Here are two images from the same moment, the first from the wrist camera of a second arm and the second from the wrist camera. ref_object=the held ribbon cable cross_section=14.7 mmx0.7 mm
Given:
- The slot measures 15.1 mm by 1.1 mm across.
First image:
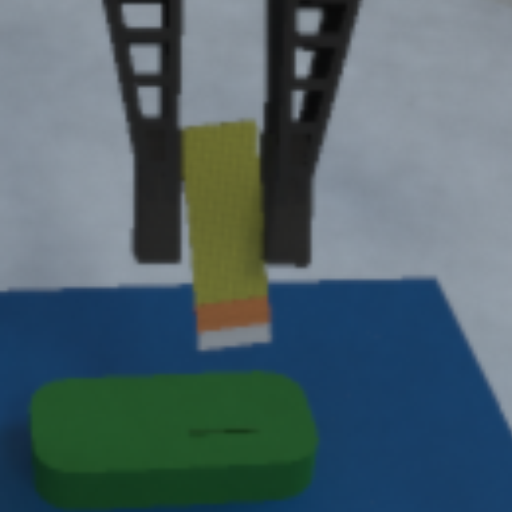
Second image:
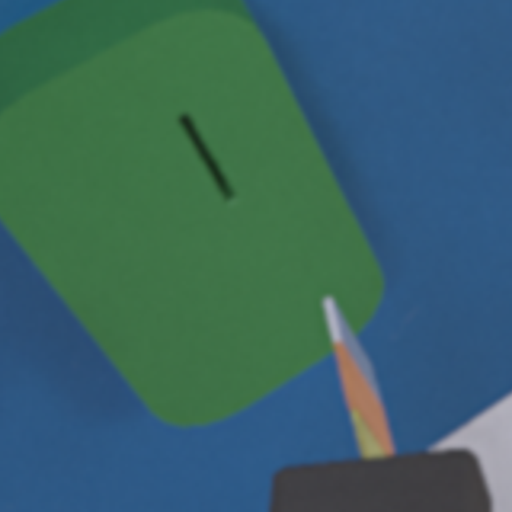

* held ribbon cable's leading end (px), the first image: (235, 345)
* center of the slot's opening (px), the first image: (223, 430)
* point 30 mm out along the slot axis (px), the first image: (234, 319)
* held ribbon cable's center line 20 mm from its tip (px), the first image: (228, 253)
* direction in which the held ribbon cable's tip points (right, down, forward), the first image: [0.10, 0.88, 0.46]
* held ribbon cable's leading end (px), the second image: (348, 334)
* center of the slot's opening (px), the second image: (208, 160)
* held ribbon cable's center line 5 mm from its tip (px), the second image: (361, 386)
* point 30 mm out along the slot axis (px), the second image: (307, 386)
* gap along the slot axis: 27.3 mm
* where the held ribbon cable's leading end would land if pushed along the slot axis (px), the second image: (252, 139)
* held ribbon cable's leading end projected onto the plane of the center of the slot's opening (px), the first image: (224, 446)

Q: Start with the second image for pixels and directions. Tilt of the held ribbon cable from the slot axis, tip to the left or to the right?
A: right

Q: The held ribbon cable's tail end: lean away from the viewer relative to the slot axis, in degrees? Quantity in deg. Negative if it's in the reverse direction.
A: 7

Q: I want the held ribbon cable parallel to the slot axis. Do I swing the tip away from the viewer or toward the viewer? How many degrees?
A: 7° away

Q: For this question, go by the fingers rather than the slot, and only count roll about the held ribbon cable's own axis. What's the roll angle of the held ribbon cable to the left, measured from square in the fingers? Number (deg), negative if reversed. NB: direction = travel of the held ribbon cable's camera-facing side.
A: 3

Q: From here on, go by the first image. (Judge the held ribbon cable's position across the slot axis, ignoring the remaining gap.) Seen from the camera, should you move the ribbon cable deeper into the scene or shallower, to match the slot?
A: Deeper

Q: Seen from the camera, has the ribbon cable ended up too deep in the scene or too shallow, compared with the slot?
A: Too shallow

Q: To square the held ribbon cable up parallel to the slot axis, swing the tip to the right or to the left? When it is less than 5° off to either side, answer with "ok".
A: left
